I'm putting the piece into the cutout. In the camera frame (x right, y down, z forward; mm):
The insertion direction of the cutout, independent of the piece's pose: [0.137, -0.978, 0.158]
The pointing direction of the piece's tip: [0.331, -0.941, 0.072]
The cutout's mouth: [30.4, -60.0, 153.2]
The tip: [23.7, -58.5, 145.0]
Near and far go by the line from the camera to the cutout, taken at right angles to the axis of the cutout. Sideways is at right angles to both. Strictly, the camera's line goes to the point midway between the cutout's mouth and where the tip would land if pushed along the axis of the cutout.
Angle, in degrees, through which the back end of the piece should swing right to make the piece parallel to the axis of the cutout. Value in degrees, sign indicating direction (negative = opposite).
12
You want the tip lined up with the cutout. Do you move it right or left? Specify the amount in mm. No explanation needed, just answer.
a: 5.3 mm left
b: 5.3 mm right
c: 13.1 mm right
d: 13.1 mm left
b
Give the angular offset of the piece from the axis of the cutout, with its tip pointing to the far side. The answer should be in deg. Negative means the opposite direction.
-3
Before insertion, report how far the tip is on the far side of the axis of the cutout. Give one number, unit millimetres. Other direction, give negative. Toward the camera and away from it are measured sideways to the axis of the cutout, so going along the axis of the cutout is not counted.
-8.6
